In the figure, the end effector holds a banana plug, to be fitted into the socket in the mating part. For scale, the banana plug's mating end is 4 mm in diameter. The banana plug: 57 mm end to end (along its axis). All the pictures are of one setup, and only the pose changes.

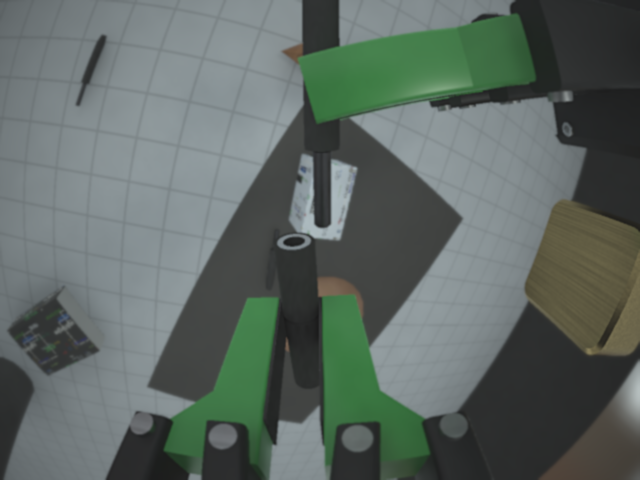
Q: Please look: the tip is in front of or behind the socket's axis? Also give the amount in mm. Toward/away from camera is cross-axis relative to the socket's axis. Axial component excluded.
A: behind, 6.5 mm
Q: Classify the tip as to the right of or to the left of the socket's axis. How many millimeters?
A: right, 6.5 mm
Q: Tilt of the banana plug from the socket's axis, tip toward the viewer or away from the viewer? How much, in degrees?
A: away, 0.3°
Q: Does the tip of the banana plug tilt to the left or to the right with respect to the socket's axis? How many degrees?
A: left, 2.1°
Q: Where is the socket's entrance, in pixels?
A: (294, 241)
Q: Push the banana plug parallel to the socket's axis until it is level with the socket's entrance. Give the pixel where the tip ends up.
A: (322, 226)

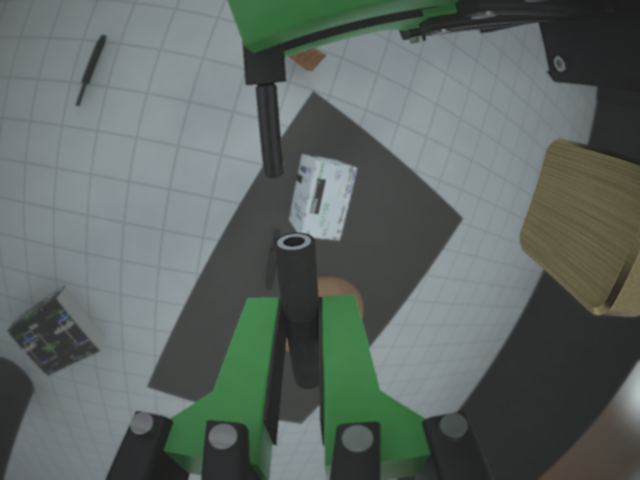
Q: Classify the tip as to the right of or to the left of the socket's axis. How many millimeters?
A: left, 2.7 mm
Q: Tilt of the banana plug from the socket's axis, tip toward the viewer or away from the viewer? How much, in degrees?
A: away, 0.8°
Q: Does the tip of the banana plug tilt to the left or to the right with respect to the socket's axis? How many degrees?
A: right, 0.1°
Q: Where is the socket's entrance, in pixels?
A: (294, 241)
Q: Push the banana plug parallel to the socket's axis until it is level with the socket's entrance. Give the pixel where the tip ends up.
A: (281, 242)

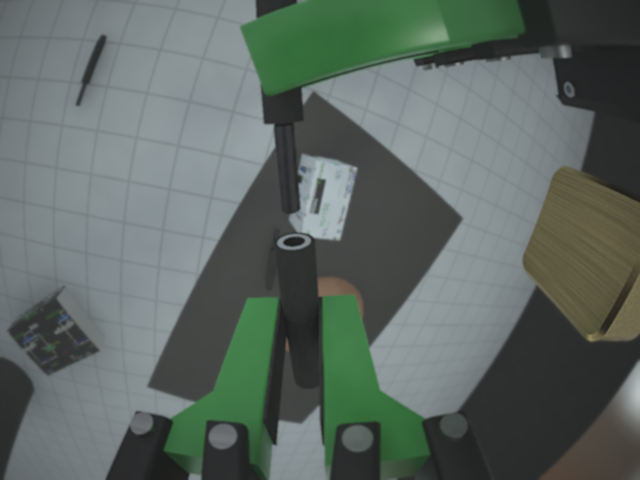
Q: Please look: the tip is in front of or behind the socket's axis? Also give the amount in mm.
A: 0.0 mm
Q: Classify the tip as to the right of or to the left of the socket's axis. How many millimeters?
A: 0.0 mm
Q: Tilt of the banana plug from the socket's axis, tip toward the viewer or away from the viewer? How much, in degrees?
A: 0.0°
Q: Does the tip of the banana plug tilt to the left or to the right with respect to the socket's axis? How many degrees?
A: 0.0°
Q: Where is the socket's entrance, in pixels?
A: (294, 241)
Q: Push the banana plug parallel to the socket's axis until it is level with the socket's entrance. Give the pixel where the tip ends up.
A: (294, 241)

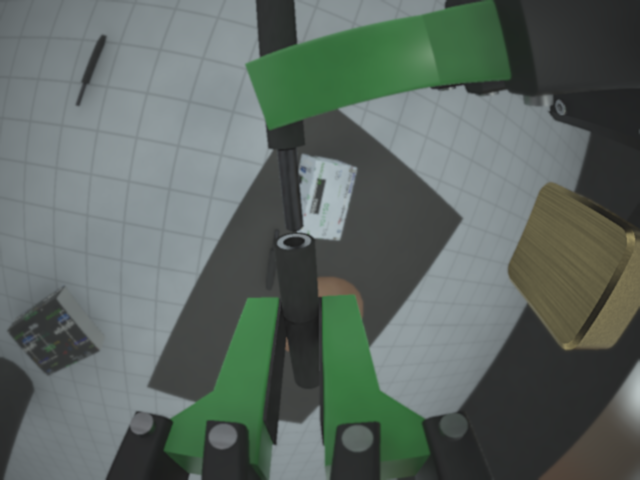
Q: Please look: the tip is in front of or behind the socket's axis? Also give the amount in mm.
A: behind, 2.4 mm
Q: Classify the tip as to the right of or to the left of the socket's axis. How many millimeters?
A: right, 0.4 mm
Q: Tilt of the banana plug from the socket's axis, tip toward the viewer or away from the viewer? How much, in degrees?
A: toward, 1.9°
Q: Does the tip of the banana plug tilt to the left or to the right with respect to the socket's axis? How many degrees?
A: right, 0.8°
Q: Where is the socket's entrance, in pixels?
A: (294, 241)
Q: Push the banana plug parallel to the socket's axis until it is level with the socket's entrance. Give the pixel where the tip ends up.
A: (295, 236)

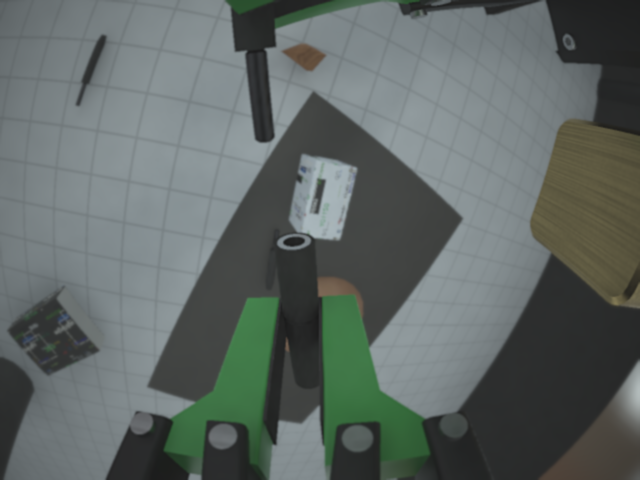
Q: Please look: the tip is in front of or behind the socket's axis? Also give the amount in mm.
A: behind, 2.7 mm
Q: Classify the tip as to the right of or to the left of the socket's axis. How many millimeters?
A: left, 3.8 mm
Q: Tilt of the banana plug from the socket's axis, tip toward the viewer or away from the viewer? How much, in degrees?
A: away, 10.9°
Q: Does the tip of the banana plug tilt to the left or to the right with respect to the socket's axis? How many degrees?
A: right, 1.0°
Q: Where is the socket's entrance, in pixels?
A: (294, 241)
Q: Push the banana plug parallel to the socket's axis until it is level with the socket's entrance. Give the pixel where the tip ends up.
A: (275, 238)

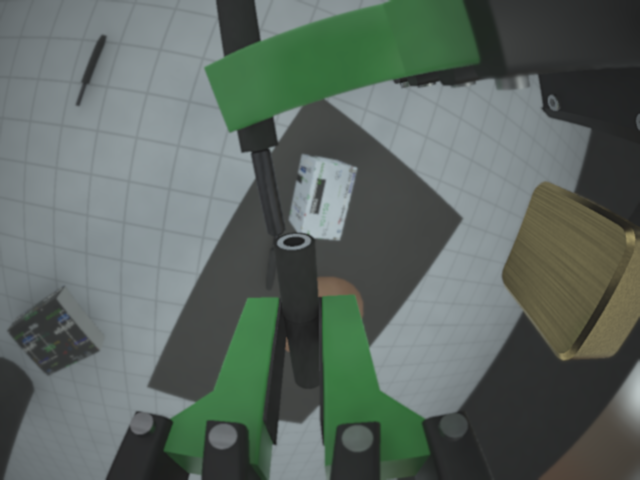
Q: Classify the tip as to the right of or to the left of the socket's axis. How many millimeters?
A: left, 3.4 mm
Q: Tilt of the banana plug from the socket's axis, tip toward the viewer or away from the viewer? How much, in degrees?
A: toward, 4.4°
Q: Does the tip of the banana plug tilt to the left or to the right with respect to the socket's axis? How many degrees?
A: right, 5.2°
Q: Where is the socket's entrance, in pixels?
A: (294, 241)
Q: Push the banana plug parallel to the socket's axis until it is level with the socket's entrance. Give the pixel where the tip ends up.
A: (278, 242)

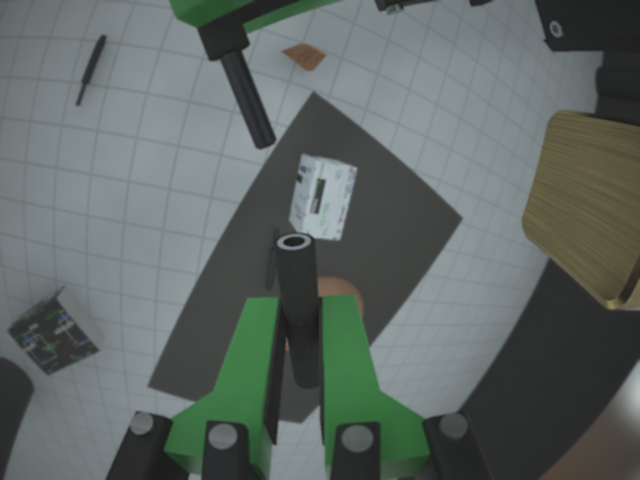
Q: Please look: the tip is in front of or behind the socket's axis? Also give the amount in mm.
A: in front, 5.0 mm
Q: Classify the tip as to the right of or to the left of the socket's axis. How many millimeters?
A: left, 3.2 mm
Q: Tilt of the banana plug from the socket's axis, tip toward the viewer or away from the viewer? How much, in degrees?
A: toward, 2.7°
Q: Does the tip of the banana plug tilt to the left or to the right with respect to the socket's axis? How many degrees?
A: right, 16.4°
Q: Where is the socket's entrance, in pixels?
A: (294, 241)
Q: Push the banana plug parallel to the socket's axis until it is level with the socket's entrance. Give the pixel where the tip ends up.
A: (279, 255)

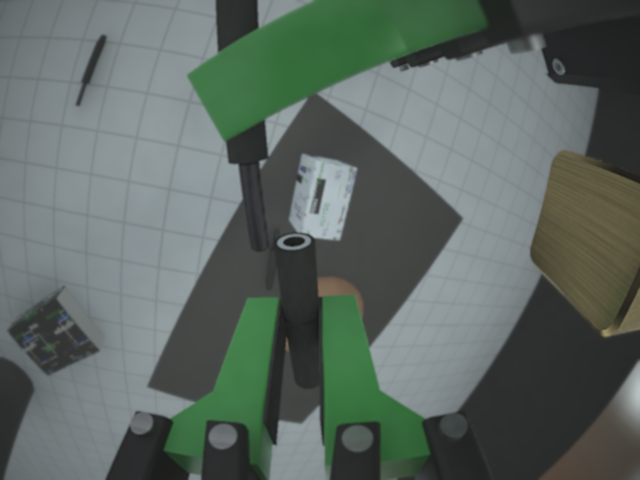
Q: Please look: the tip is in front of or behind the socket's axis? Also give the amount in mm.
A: in front, 2.9 mm
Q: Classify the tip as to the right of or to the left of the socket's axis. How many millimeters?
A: left, 7.1 mm
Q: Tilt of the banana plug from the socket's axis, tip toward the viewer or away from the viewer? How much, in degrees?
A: toward, 2.4°
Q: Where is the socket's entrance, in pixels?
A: (294, 241)
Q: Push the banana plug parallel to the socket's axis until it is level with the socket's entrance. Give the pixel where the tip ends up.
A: (260, 252)
